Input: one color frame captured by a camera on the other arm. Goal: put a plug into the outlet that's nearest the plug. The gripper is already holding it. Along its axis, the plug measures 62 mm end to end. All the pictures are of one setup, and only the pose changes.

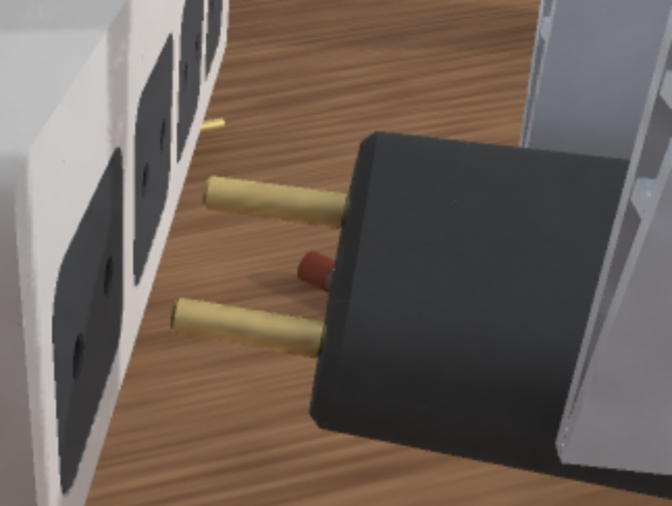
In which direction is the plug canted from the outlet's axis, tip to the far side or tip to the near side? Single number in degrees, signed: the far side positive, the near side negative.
1

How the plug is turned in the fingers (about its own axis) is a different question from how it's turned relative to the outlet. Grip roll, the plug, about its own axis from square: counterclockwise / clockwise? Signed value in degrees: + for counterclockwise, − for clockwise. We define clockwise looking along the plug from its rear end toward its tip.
26
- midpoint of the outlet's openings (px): (94, 314)

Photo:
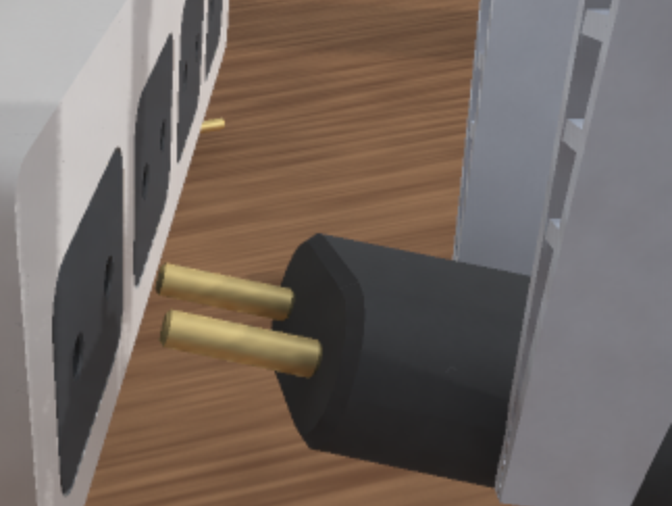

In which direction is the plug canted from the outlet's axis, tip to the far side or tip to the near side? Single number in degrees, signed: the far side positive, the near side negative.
-13

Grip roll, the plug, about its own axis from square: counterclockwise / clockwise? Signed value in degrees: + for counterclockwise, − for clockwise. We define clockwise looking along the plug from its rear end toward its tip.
-4
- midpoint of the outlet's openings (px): (94, 314)

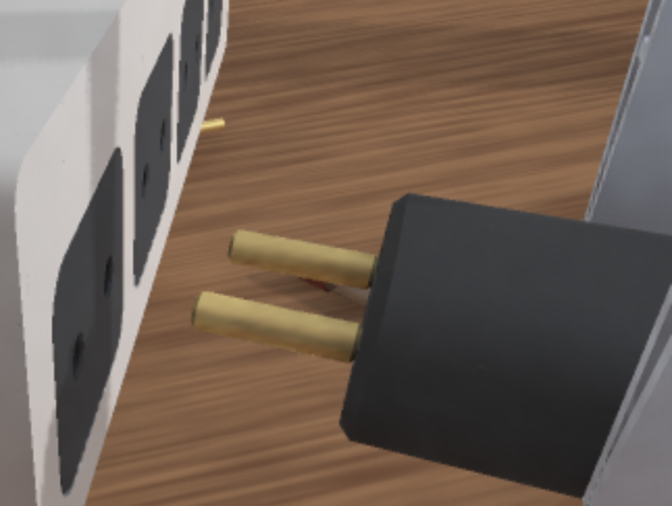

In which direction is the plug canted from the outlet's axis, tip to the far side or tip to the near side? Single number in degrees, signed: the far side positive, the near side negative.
5

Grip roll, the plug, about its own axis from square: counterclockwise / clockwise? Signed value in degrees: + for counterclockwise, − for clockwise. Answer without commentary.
-5
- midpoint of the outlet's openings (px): (94, 314)

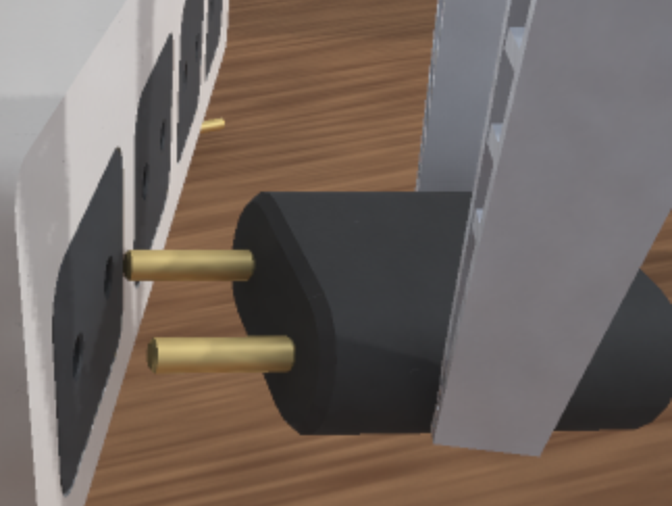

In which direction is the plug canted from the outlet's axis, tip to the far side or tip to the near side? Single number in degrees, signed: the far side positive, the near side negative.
-20

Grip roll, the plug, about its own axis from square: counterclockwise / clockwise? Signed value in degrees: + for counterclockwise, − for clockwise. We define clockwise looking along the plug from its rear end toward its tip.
4
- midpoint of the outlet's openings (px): (94, 314)
